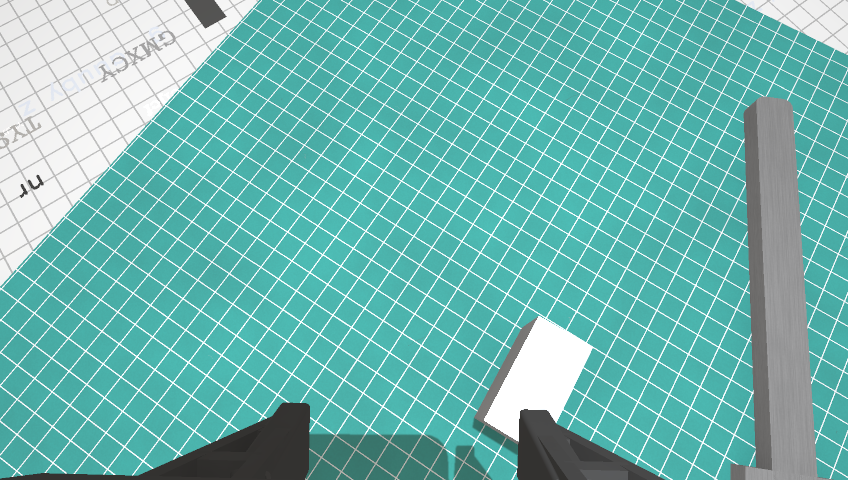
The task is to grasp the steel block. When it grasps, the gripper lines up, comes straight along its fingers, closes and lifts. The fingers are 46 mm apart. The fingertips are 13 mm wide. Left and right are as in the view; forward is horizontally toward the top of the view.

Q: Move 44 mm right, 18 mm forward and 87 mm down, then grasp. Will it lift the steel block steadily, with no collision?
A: No
